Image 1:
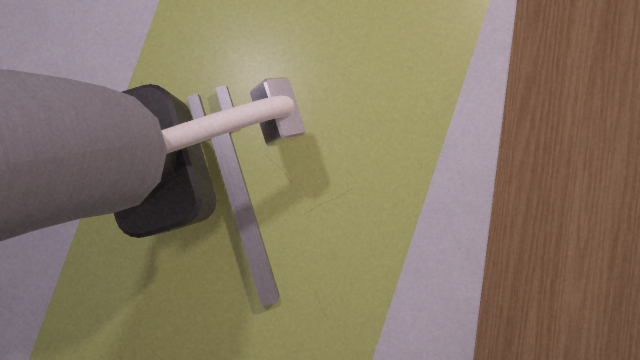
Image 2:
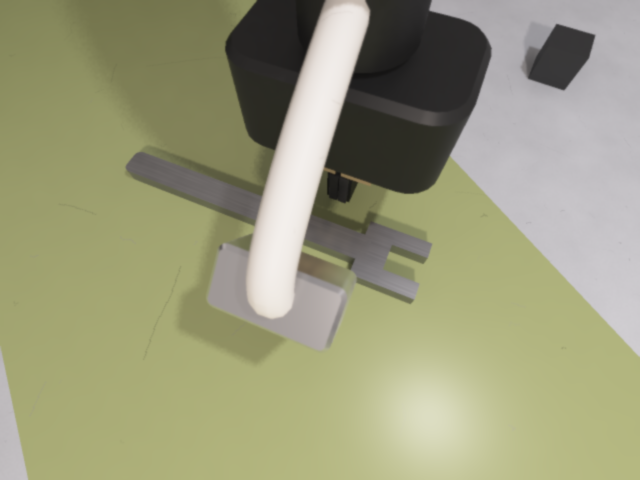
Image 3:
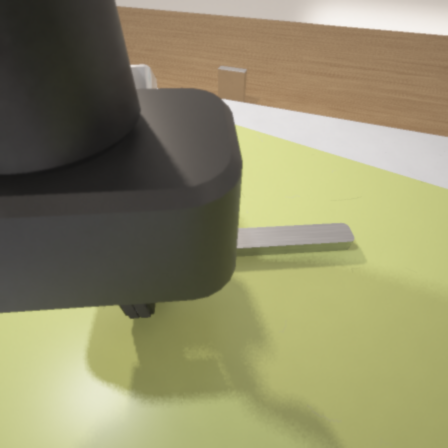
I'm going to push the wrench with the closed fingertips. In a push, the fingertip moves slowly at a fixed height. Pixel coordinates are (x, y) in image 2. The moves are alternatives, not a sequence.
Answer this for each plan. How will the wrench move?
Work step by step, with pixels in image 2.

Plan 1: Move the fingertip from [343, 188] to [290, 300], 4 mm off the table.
Center of mass: [280, 219]
Looking along the push, its line passes 26 mm left of the center of mass.
Pushing on the left turns it clockwise.
Answer: It slides, and turns clockwise by about 30° (seen from above).

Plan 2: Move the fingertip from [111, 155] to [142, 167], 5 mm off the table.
Center of mass: [280, 219]
The line of the push goes through the center of mass.
That leaves almost no lever to turn it.
Answer: It slides along with almost no turn.

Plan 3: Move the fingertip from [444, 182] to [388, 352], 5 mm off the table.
Center of mass: [280, 219]
Looking along the push, its line passes 83 mm left of the center of mass.
Pushing on the left turns it clockwise.
Answer: It slides, and turns clockwise by about 35° (seen from above).
